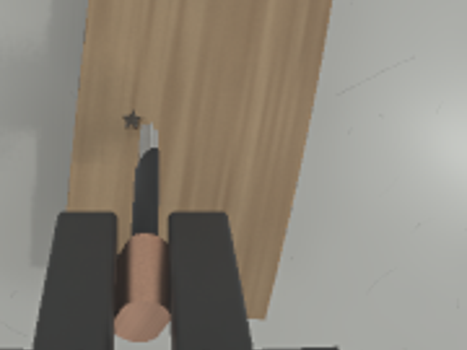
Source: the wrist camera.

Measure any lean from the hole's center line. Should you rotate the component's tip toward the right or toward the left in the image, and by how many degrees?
Toward the left, 3.0°
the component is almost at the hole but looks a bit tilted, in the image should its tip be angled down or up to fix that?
its tip should be angled down.
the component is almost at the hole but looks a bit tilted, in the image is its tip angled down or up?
its tip is angled up.
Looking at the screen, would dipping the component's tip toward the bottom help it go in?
Yes
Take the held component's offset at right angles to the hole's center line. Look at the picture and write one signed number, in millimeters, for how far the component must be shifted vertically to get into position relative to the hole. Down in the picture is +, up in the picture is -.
-1.7 mm
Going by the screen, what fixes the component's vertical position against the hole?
Bring it higher
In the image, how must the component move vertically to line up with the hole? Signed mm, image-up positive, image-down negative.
+1.7 mm
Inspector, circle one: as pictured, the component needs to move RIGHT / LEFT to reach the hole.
Left
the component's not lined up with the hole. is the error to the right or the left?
to the right
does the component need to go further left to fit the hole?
yes
